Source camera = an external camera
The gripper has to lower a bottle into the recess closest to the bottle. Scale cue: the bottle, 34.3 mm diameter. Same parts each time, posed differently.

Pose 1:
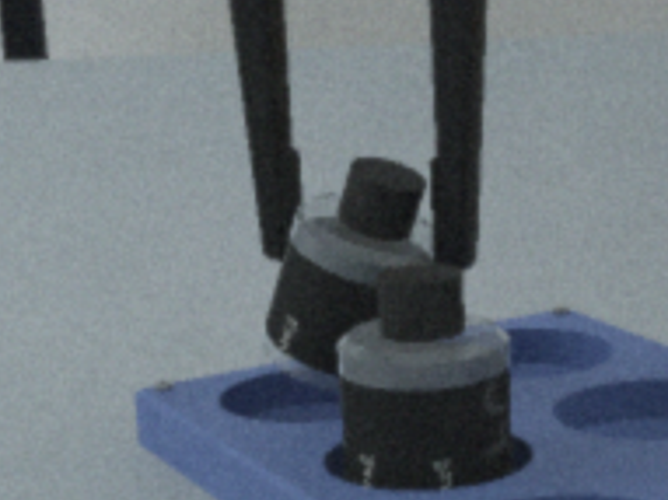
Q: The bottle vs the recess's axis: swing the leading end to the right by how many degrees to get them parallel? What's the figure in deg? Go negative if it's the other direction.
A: +18.0
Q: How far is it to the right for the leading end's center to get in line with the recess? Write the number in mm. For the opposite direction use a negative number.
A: -4.8
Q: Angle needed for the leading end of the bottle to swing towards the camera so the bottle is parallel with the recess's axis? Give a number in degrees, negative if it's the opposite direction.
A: +11.1
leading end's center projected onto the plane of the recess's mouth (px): [333, 388]
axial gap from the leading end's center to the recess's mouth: 5.9 mm

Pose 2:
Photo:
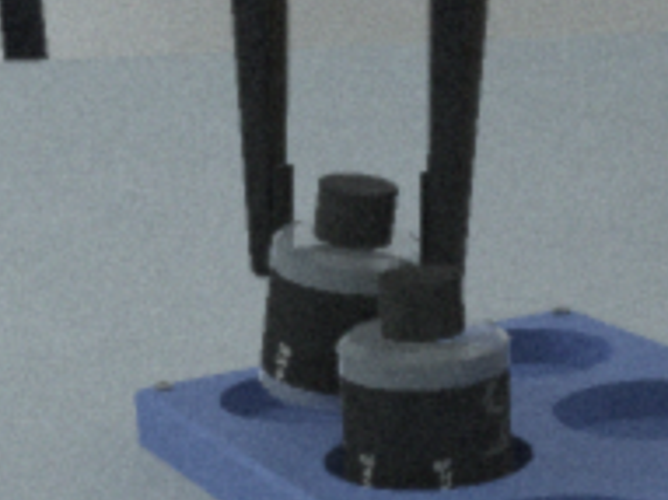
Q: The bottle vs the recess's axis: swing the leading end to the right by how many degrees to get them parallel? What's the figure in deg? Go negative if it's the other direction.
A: +9.2
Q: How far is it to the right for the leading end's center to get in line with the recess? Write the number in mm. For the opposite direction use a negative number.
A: -5.0
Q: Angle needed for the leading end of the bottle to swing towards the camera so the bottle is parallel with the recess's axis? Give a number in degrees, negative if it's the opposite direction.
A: +4.1
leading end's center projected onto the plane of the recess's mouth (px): [335, 407]
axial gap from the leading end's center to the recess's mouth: 3.7 mm

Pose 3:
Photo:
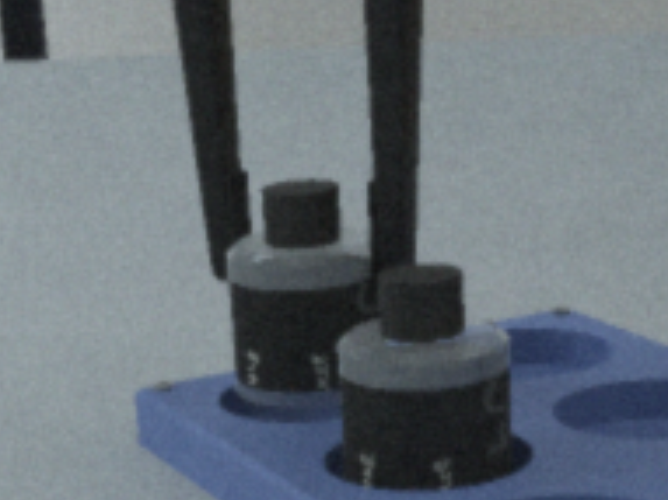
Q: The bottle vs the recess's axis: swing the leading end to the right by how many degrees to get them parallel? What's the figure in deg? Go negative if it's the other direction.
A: 0.0
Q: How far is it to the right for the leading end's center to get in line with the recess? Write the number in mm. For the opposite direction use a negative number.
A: 0.0
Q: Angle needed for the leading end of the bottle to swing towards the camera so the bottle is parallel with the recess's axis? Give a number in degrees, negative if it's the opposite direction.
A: 0.0
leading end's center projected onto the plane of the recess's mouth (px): [312, 393]
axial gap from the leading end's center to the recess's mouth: 0.2 mm

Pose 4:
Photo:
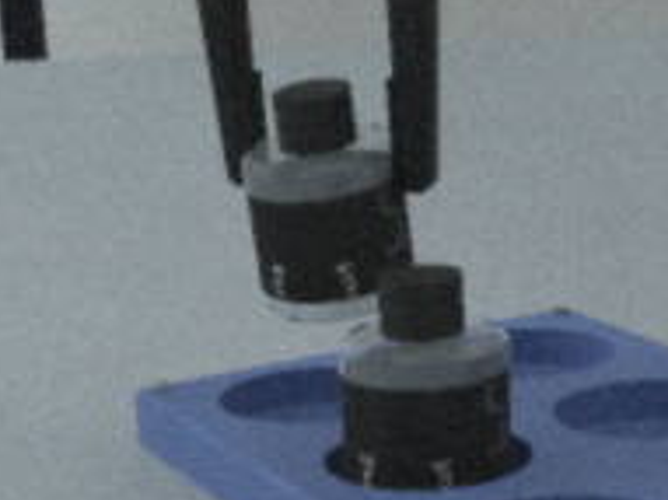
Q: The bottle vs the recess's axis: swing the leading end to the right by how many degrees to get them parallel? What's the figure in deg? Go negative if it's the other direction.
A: -4.9
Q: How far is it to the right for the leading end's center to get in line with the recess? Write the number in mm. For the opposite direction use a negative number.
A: -7.7
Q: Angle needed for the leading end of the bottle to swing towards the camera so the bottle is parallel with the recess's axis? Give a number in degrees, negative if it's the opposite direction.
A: +6.4
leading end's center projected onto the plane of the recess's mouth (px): [346, 395]
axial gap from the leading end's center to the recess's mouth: 23.0 mm

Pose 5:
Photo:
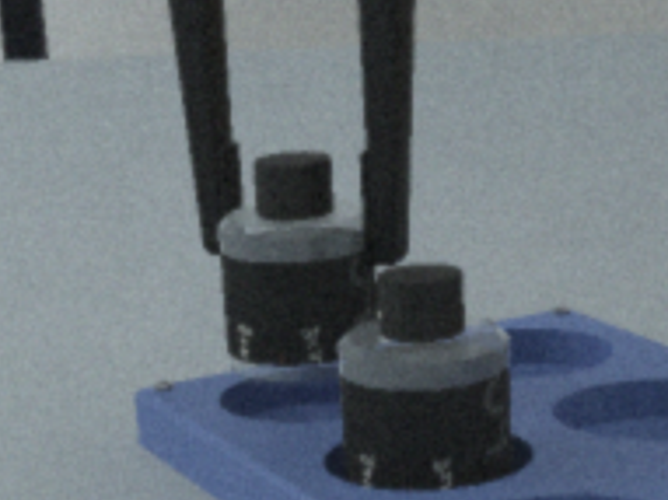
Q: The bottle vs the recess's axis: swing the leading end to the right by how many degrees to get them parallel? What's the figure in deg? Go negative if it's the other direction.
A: +0.1
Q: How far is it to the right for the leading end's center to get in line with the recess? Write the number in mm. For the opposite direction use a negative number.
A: +1.4
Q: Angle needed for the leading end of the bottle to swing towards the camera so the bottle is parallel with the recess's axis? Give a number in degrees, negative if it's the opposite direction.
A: 0.0
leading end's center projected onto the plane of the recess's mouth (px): [306, 397]
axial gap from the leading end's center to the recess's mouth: 7.0 mm
